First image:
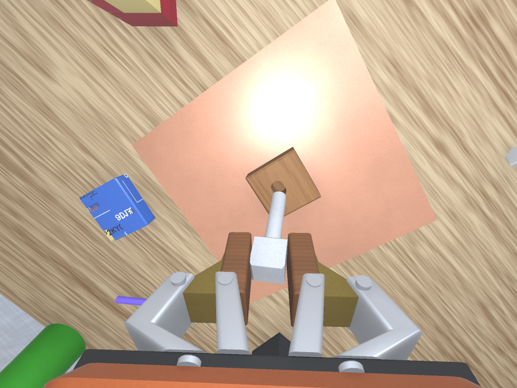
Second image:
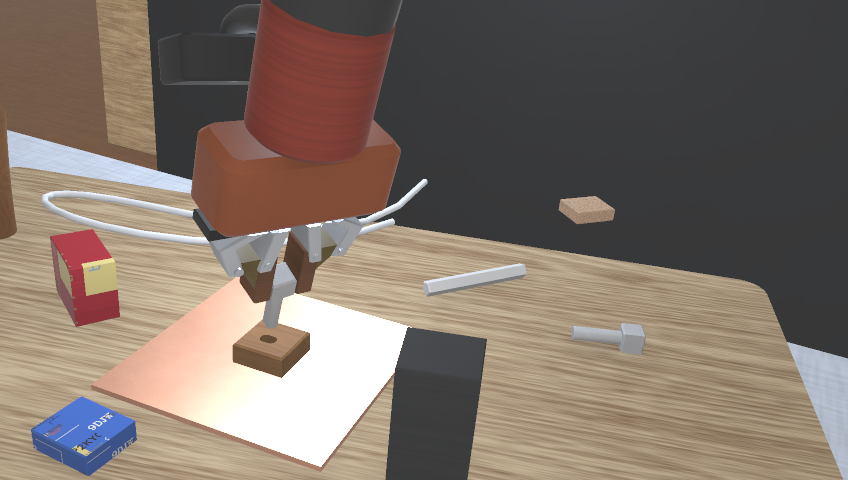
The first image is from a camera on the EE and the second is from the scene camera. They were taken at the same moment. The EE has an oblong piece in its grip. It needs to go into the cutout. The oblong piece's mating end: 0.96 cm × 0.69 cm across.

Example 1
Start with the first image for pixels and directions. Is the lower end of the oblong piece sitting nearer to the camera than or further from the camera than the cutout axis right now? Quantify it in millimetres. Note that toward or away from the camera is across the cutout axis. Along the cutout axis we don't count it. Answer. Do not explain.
Further, 1.3 mm
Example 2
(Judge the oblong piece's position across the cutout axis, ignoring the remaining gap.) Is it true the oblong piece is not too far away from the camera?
No
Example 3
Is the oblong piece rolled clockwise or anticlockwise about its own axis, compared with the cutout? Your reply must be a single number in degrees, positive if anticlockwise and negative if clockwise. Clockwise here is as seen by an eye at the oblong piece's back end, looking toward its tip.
-32
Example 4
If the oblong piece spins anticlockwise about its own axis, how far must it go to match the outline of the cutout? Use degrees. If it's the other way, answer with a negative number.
32
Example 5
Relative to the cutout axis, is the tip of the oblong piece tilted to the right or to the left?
Right
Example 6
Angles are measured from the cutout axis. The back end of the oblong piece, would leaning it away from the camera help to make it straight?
No
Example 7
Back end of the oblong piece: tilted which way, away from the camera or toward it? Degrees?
Away from the camera, 24°
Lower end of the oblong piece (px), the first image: (279, 198)
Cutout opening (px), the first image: (278, 188)
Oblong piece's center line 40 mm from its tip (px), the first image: (268, 267)
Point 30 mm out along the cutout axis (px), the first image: (278, 208)
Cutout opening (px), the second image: (268, 339)
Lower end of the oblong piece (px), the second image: (270, 321)
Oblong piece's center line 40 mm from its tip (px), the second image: (278, 278)
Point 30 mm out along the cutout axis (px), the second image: (268, 292)
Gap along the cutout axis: 12.1 mm
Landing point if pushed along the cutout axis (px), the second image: (270, 340)
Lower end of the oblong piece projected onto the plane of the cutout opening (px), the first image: (279, 191)
